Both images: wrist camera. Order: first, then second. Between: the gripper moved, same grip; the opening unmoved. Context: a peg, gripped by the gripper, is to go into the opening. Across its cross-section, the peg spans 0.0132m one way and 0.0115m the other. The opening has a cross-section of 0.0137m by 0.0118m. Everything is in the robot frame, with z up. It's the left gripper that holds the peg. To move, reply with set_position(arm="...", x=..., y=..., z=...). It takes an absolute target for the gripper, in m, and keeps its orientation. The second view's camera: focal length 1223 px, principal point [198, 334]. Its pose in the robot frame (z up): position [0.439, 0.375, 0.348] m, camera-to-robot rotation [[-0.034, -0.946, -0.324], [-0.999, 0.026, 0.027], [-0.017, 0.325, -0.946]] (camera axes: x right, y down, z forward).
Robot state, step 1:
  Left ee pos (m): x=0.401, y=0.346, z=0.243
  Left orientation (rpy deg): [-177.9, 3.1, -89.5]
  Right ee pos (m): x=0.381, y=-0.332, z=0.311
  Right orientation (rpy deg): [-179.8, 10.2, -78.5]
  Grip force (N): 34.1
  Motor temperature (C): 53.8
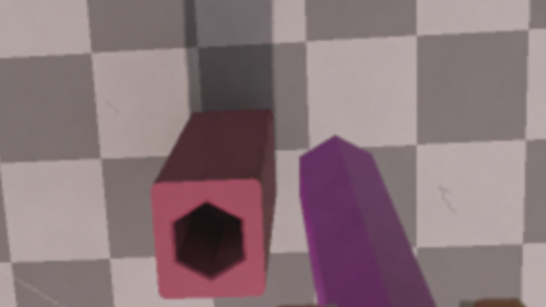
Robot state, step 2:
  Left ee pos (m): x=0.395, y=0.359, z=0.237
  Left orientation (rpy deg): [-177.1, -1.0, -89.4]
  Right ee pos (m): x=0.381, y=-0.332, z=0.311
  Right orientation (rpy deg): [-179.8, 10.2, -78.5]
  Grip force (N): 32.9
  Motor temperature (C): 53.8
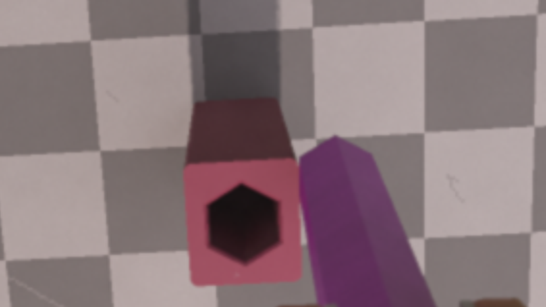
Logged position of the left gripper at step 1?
x=0.401, y=0.346, z=0.243
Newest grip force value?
32.9 N
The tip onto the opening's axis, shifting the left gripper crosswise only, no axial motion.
set_position(arm="left", x=0.386, y=0.374, z=0.237)
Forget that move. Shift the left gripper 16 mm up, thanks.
set_position(arm="left", x=0.395, y=0.359, z=0.253)
